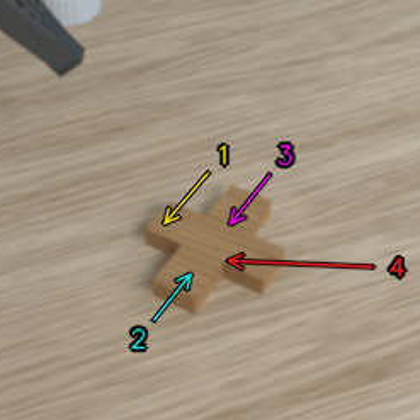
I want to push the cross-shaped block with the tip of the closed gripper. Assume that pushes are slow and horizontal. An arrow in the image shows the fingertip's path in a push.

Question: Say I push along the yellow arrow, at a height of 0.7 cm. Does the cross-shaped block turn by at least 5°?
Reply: Yes
